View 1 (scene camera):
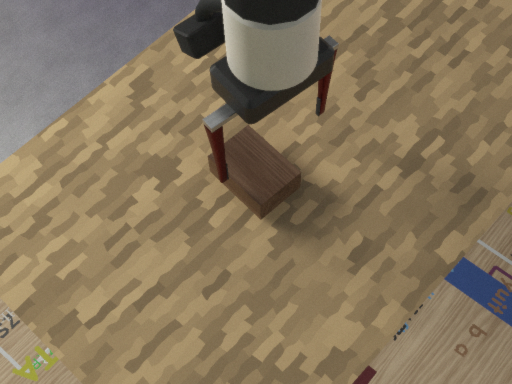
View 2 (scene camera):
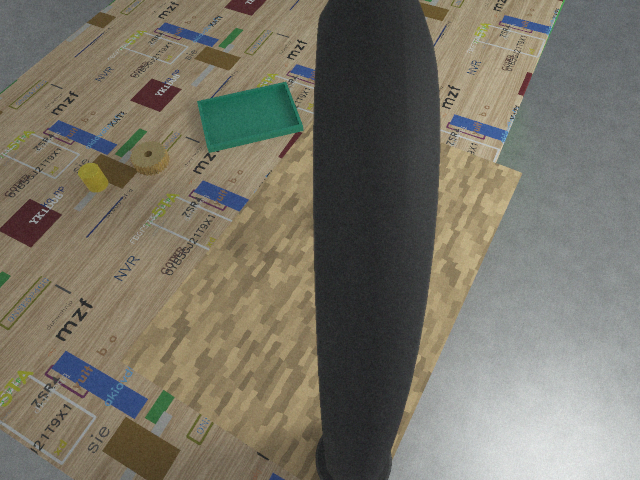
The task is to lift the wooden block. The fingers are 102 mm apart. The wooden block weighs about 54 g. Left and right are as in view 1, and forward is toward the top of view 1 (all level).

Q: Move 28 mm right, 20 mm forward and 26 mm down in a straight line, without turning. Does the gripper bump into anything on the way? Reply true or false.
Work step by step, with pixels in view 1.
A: Path of the gripper's tip: [273, 145] to [303, 142]
Height above the table: 35 mm to 10 mm
After 15 mm, a finger hits the wooden block at [239, 177].
Answer: true
